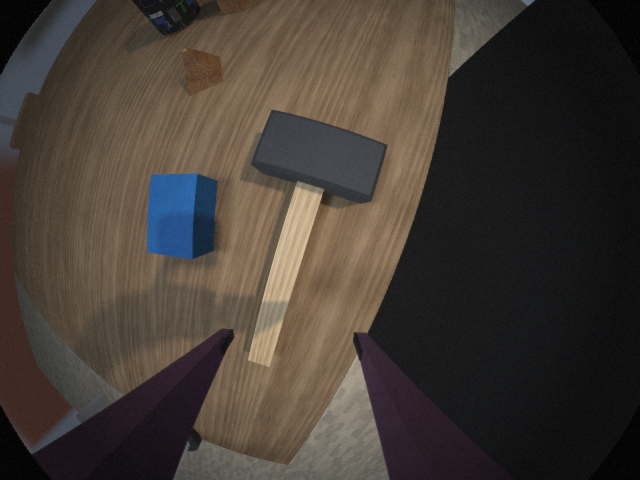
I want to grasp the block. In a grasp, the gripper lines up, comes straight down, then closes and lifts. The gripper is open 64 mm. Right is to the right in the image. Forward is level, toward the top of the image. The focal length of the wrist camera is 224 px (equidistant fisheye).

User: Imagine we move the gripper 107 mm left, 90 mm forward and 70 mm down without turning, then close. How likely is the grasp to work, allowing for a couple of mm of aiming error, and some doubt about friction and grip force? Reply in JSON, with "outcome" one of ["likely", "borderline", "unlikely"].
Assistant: {"outcome": "likely"}

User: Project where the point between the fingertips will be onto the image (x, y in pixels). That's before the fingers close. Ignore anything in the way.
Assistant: (178, 186)
